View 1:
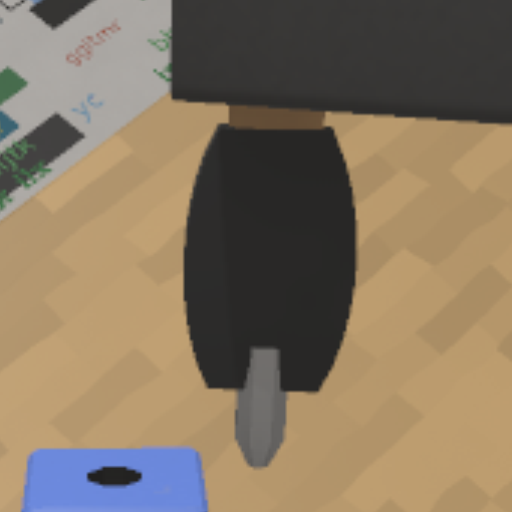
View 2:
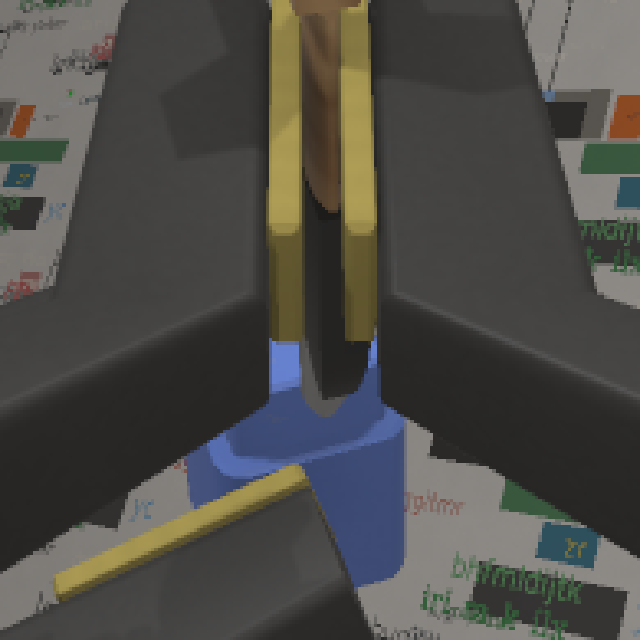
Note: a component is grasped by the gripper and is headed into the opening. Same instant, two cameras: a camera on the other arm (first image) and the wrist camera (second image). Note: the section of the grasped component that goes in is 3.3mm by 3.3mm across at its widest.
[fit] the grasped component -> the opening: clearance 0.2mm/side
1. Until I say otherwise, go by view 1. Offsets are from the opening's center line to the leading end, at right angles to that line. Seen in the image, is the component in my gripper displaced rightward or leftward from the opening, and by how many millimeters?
Rightward, 9.6 mm

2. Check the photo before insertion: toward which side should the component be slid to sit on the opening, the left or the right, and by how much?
The left, 9.6 mm

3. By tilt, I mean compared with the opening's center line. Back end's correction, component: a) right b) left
b

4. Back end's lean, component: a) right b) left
a

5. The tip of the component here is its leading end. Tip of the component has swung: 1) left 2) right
1
